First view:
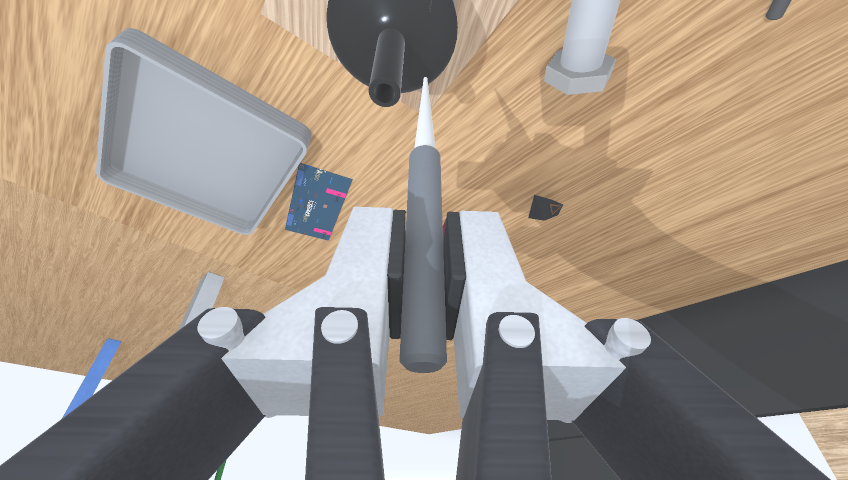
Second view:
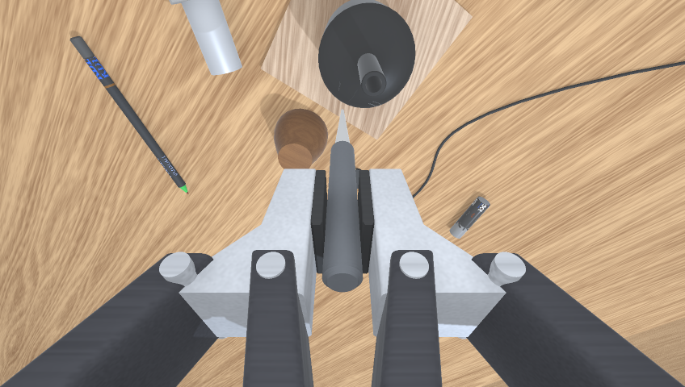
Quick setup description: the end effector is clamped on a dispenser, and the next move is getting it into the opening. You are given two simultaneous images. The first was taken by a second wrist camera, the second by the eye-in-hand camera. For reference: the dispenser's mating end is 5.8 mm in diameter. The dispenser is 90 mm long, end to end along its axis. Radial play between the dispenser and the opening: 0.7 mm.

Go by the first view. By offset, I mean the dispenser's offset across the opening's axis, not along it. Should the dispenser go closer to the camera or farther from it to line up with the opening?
Farther
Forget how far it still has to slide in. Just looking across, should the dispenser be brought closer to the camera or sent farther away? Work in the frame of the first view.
farther away
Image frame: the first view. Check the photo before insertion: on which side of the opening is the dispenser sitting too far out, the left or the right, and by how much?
The right, 13.1 mm
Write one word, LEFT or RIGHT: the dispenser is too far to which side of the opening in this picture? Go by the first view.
RIGHT
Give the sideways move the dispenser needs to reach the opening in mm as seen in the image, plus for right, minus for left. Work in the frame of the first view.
-13.1 mm
